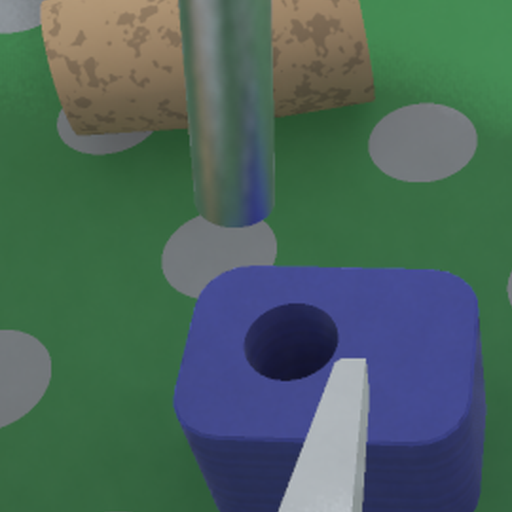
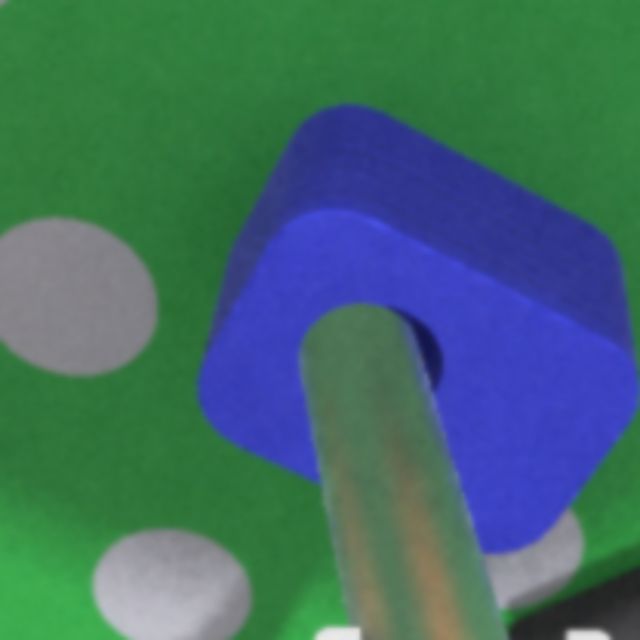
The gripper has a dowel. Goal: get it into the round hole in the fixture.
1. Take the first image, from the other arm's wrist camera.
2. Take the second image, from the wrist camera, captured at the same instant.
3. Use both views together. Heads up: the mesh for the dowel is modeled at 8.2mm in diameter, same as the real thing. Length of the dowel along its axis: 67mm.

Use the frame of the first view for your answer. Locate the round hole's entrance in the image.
[291, 341]

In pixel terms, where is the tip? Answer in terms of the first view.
[235, 202]

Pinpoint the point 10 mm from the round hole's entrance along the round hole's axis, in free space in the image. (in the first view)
[275, 284]

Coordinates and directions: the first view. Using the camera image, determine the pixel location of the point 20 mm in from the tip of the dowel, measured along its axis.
[227, 44]

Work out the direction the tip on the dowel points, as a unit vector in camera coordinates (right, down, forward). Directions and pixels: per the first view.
[-0.10, 0.66, 0.75]

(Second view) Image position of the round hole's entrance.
[376, 364]

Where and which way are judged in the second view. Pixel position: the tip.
[358, 354]

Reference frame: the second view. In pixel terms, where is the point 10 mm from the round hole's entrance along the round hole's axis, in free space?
[370, 433]

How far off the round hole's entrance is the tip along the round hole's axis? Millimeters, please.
14.0 mm

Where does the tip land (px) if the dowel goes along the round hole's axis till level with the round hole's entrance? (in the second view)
[368, 260]

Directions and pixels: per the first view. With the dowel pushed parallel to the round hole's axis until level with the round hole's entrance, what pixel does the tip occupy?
[260, 285]

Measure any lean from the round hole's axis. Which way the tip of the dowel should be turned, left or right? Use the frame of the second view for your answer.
It should be turned to the right.

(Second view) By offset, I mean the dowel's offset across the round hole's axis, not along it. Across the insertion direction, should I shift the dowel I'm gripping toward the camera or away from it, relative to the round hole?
I should shift it away from the camera.

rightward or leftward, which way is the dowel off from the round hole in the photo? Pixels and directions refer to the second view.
leftward

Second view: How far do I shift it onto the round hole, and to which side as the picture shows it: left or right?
1.4 mm to the right

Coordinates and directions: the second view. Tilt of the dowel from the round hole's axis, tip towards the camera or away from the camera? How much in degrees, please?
away, 2 degrees

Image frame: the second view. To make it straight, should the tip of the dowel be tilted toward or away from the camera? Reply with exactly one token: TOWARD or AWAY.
TOWARD
